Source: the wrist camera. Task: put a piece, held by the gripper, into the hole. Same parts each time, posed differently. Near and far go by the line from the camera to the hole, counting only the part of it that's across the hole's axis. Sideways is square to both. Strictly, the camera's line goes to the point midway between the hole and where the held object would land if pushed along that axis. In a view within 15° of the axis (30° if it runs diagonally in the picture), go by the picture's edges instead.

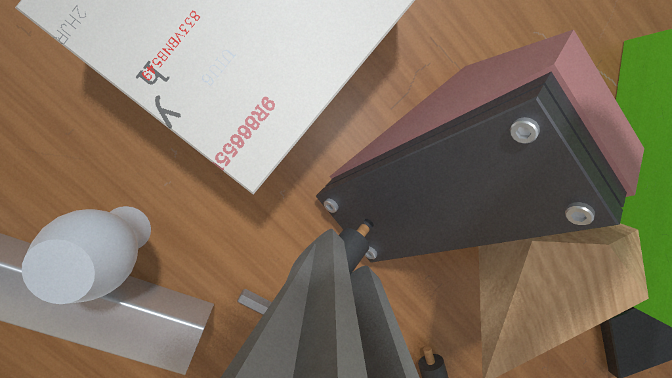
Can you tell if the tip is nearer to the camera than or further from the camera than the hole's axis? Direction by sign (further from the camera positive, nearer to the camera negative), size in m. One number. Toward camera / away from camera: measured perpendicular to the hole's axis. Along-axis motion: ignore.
0.0000
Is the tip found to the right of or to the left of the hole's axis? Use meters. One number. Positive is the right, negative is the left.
0.0000
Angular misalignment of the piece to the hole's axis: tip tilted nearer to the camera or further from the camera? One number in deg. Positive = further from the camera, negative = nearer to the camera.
0
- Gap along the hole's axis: 0.0024 m

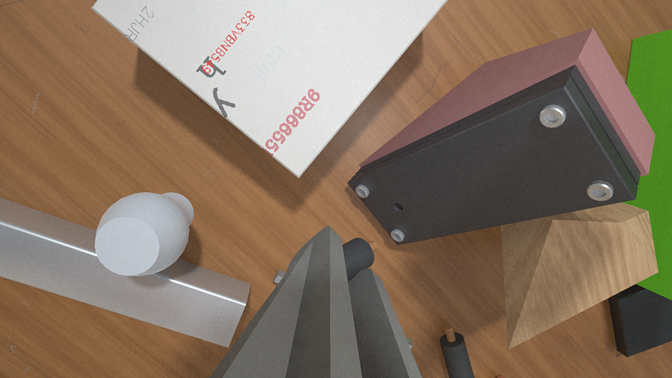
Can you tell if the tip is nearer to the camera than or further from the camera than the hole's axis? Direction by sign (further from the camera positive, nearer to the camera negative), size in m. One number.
+0.0007
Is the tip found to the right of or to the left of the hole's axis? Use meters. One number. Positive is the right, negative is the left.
+0.0011
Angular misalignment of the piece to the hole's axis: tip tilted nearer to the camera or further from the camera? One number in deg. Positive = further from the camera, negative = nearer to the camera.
+13
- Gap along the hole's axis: 0.0199 m

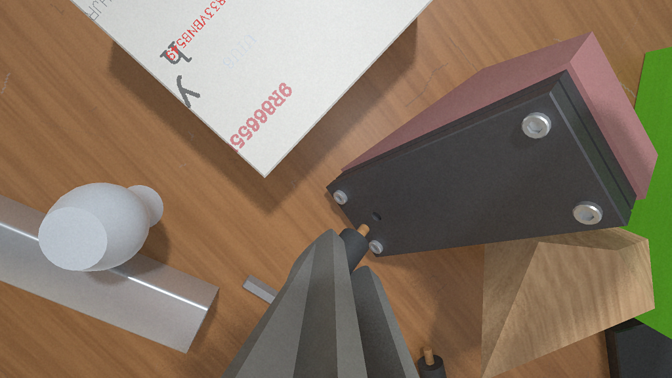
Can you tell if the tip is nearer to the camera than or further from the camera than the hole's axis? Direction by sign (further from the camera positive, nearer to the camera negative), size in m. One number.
+0.0010
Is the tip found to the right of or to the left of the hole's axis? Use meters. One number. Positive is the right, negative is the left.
-0.0002
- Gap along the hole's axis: 0.0060 m

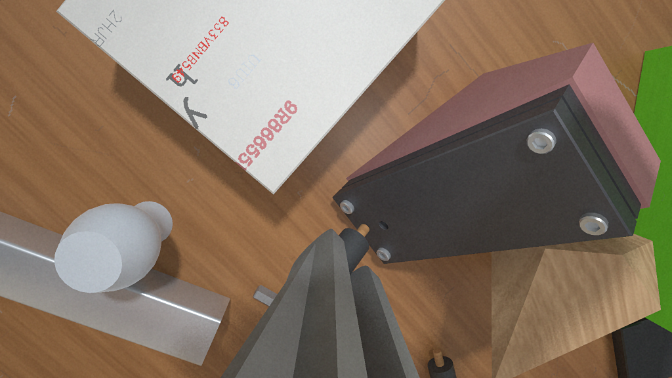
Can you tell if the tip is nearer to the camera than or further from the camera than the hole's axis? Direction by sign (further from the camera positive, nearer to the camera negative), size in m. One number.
-0.0016
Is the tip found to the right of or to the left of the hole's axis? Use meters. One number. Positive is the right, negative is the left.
-0.0044
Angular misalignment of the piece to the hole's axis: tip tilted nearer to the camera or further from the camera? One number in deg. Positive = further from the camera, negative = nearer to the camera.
+1
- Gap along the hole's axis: 0.0067 m

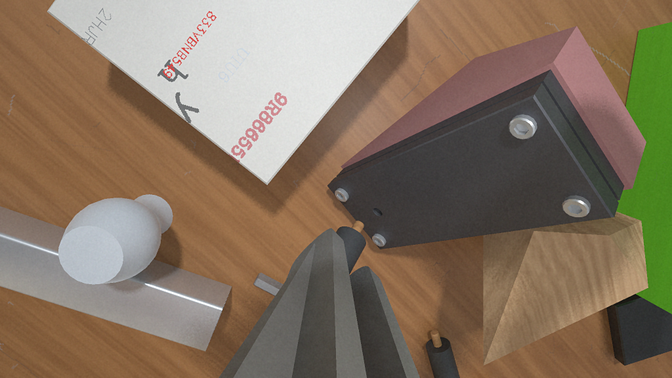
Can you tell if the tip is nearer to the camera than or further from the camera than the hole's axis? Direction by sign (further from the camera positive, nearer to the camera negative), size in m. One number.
-0.0021
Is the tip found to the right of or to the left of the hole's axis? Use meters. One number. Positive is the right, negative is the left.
-0.0022
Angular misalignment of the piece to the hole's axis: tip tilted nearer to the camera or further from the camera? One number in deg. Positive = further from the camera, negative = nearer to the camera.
+5
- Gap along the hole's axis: 0.0100 m

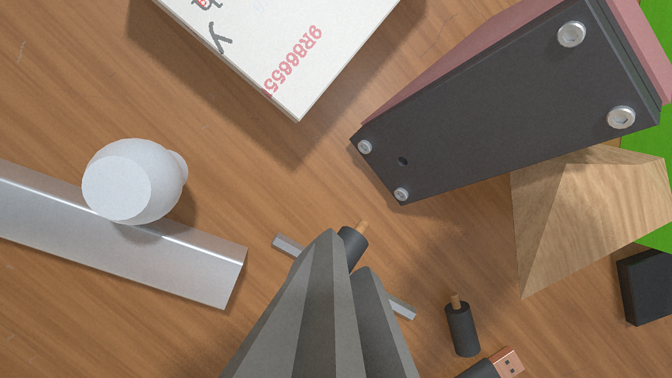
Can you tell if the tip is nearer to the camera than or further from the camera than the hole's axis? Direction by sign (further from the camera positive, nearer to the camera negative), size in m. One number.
+0.0081
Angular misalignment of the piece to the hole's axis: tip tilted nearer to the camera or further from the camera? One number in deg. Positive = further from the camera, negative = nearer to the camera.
-10
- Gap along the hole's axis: 0.0259 m

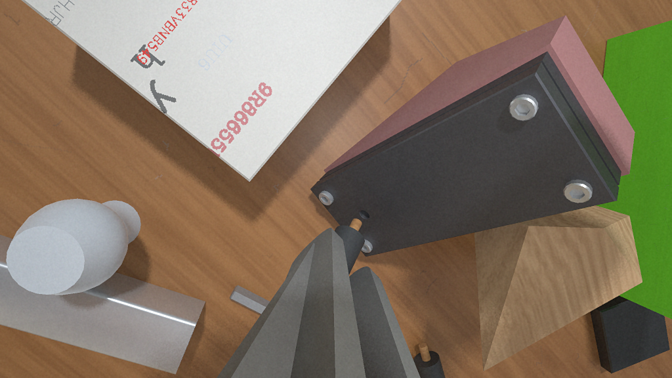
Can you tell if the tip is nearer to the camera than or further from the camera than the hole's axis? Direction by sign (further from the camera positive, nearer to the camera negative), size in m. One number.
+0.0018
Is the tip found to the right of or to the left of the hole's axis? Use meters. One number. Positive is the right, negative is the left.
-0.0004
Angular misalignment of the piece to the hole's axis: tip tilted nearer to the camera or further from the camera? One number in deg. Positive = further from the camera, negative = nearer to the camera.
-3
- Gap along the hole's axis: 0.0030 m

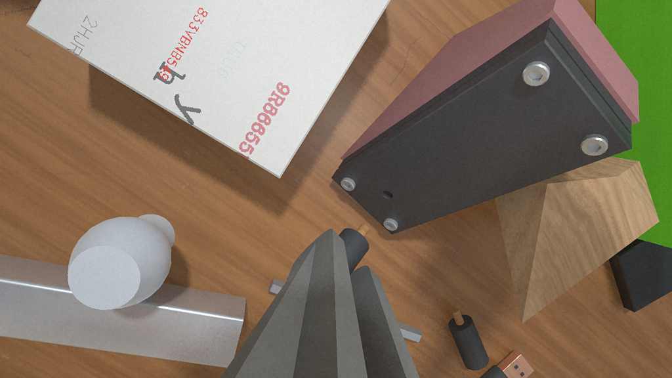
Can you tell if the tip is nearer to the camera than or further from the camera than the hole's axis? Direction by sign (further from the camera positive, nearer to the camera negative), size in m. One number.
+0.0028
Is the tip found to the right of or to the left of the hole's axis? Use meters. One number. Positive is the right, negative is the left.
-0.0014
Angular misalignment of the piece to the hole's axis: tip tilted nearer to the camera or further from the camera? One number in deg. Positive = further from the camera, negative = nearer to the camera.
0
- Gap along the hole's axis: 0.0154 m
